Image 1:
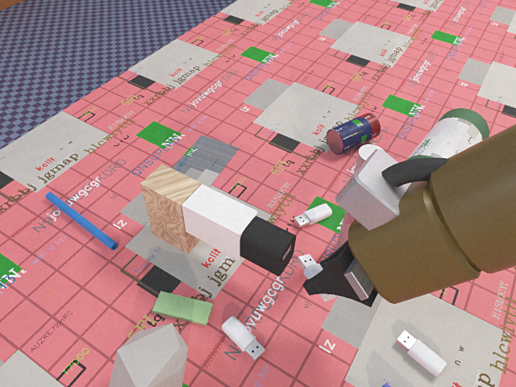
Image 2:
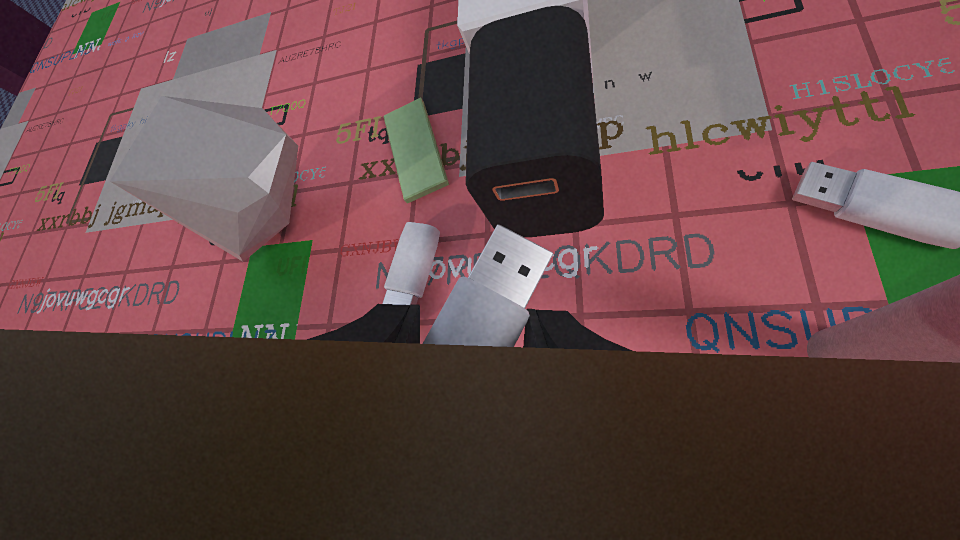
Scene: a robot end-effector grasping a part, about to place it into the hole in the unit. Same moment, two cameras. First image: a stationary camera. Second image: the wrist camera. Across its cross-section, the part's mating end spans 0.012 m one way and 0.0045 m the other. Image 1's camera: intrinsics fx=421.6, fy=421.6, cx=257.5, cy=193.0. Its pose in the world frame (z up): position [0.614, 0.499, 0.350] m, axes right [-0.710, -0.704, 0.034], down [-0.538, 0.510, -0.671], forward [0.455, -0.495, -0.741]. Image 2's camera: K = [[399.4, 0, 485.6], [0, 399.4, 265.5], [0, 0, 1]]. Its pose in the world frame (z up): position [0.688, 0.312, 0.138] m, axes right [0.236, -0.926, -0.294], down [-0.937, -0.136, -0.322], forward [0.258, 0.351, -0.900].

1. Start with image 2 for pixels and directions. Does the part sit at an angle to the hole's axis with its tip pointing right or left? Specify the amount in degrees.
29 deg right

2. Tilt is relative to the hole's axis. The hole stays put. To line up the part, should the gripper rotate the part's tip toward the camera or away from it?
Rotate the tip 6° away from the camera.

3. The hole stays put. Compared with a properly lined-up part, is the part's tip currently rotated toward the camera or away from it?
The tip is rotated 6° toward the camera.
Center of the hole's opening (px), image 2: (525, 189)
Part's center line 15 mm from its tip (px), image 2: (487, 309)
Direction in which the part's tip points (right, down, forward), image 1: [-0.49, -0.66, 0.57]
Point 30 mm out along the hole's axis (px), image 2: (529, 328)
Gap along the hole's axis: 14 mm
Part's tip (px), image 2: (524, 240)

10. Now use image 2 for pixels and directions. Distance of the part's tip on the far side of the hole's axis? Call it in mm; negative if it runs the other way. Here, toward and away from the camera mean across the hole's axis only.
-4

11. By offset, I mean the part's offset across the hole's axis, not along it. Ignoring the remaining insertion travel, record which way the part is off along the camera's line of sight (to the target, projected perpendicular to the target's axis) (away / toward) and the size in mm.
Toward, 4 mm
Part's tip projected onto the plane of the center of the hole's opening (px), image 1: (287, 249)
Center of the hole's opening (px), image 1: (287, 252)
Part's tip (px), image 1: (302, 256)
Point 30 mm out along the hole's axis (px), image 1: (320, 269)
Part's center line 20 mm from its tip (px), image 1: (317, 276)
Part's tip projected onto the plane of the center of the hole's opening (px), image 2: (523, 179)
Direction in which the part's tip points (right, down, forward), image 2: [0.48, -0.87, 0.15]

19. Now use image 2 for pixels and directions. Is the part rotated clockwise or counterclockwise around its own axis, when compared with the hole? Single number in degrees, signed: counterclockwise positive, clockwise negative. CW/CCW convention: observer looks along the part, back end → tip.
-19

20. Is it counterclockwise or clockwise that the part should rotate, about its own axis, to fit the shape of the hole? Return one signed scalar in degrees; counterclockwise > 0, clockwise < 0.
19
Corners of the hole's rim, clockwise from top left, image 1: (290, 245), (290, 249), (283, 259), (283, 256)
